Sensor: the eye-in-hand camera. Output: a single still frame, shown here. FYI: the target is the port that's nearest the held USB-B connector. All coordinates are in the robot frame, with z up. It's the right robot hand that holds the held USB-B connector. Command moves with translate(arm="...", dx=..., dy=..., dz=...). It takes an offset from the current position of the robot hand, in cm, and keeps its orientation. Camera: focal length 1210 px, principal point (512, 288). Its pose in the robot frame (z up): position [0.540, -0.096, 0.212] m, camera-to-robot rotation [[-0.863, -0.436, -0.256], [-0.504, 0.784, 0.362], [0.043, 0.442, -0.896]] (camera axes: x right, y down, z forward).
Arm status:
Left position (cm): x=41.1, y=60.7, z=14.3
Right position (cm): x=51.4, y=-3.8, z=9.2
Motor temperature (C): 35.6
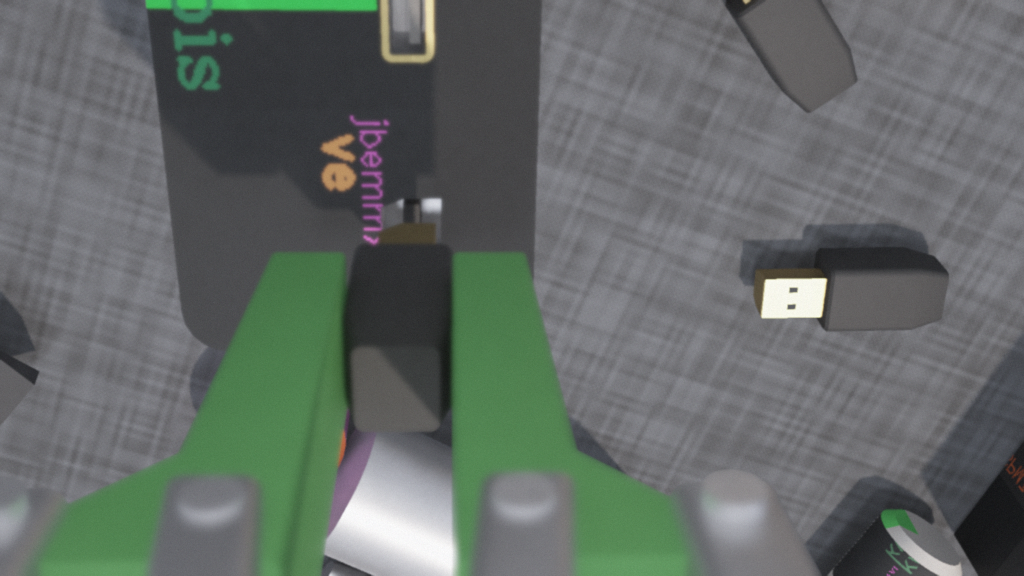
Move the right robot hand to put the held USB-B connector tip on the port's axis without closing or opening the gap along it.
translate(arm="right", dx=0.0, dy=0.0, dz=0.0)
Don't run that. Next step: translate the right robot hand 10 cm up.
translate(arm="right", dx=0.0, dy=0.0, dz=10.0)
